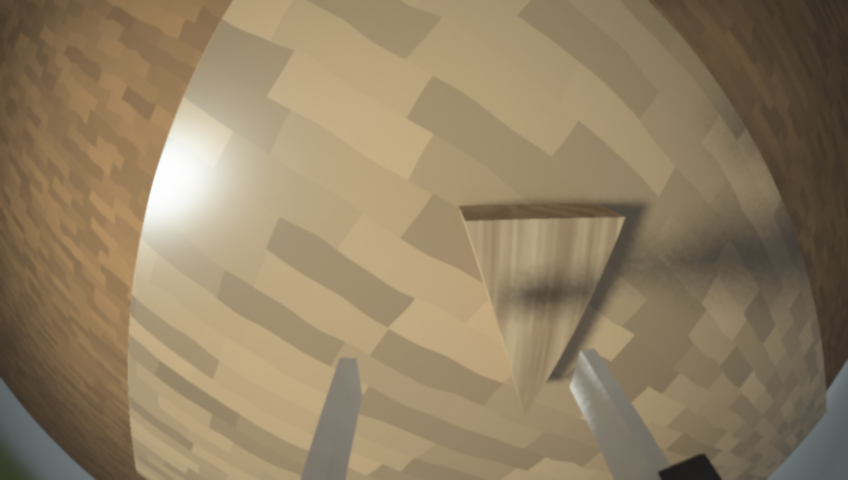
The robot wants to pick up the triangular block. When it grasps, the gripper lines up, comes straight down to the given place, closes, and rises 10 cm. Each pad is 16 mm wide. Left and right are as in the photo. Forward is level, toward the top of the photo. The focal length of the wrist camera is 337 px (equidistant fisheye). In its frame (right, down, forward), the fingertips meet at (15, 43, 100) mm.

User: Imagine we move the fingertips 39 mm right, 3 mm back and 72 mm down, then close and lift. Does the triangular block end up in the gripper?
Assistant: Yes.
